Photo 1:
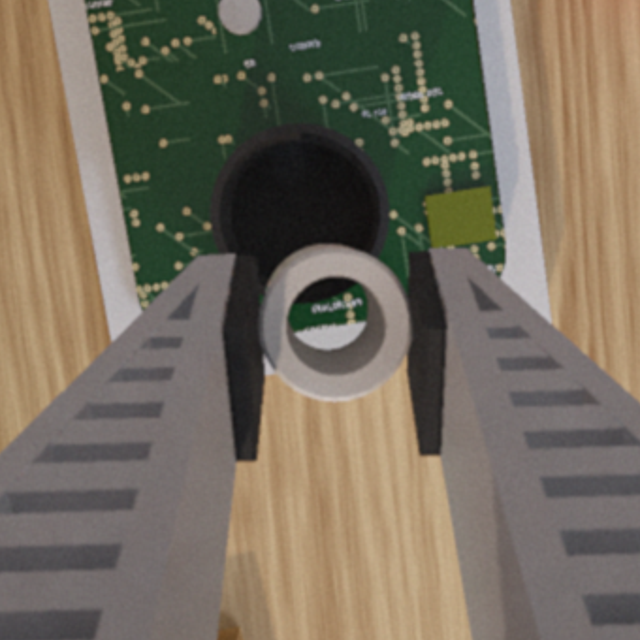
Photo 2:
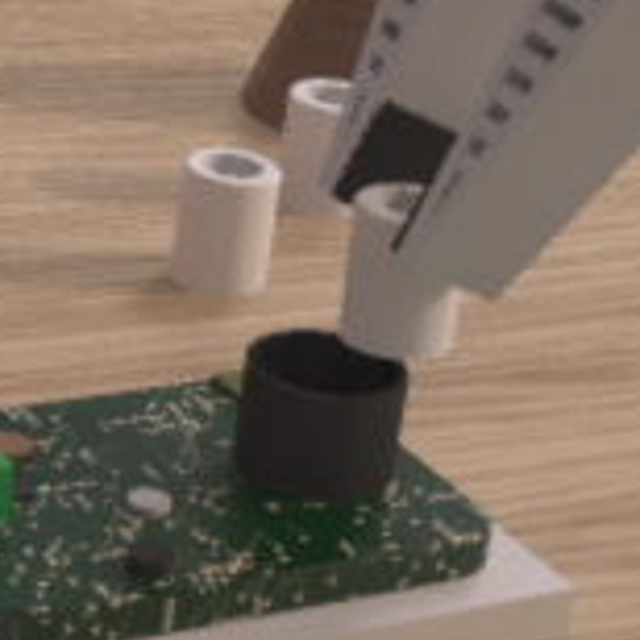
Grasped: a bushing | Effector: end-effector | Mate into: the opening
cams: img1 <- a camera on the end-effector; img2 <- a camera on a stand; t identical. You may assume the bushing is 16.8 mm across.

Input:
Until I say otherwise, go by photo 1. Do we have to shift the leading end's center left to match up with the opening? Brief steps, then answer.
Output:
Leading end at (327, 308), opening at (300, 214)
Gap along the axis ≈ 1.9 mm
Pushed straight in, it lands at (327, 306)
Its miss has a component of 27.0 px right
Scale that way ≈ 7.48 px/mm
Offset = 27.0 / 7.48 = 3.6 mm
Answer: Yes
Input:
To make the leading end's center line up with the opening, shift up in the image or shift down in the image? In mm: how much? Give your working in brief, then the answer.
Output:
Leading end at (327, 308), opening at (300, 214)
Gap along the axis ≈ 1.9 mm
Pushed straight in, it lands at (327, 306)
Its miss has a component of 92.2 px down in the image
Scale that way ≈ 7.49 px/mm
Offset = 92.2 / 7.49 = 12.3 mm
Answer: Up, 12.3 mm
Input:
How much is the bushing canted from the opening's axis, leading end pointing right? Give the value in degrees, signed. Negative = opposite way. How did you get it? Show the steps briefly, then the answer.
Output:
Leading end at (327, 308)
20 mm back along its center line: (335, 324)
If it were straight, that would be at (328, 325)
The difference has a component of 7.5 px right
At about 9.13 px/mm, that's 7.5 / 9.13 = 0.8 mm
Its tail end leans asin(0.8 / 20) = 2° that way, so its leading end points left
Answer: -2
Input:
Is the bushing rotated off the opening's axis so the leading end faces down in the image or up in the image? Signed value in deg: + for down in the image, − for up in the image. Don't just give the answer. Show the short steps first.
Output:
Leading end at (327, 308)
20 mm back along its center line: (335, 324)
If it were straight, that would be at (328, 325)
The difference has a component of 0.9 px up in the image
At about 9.07 px/mm, that's 0.9 / 9.07 = 0.1 mm
Its tail end leans asin(0.1 / 20) = 0° that way
Answer: 0
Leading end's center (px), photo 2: (395, 337)
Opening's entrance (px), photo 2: (327, 363)
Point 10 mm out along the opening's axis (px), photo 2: (337, 300)
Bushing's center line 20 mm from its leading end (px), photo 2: (412, 209)
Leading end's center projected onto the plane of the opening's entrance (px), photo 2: (393, 348)
